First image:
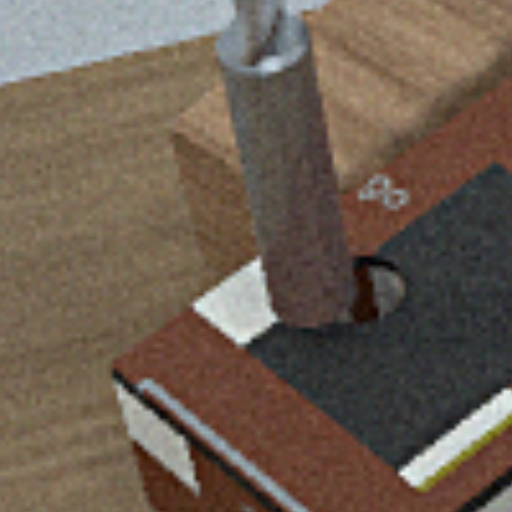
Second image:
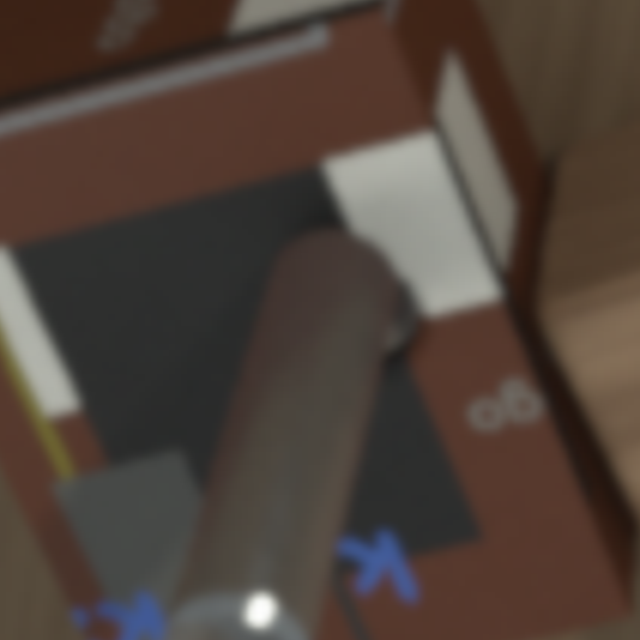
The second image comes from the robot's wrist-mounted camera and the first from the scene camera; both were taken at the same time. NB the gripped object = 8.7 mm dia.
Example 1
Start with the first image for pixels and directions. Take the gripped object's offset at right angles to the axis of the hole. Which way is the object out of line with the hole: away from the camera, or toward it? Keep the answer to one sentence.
It is out of line toward the camera.
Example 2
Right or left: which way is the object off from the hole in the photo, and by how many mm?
Left, 4.7 mm
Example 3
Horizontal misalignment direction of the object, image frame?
left
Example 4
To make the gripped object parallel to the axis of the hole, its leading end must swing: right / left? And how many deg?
Right, 1 degree
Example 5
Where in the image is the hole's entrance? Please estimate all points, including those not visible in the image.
(359, 284)
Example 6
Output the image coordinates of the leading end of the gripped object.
(313, 299)
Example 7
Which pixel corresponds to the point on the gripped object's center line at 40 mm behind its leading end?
(256, 9)
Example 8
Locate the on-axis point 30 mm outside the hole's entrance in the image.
(316, 69)
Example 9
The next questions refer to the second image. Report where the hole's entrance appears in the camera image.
(355, 324)
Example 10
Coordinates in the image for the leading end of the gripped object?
(338, 275)
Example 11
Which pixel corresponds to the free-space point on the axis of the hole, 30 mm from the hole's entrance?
(285, 628)
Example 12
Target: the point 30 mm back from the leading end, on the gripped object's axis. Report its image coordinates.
(255, 580)
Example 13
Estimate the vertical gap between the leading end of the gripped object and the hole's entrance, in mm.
1.3 mm
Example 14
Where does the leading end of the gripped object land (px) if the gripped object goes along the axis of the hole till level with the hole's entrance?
(341, 263)
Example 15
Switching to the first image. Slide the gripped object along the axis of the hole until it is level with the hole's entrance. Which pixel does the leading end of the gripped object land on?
(315, 308)
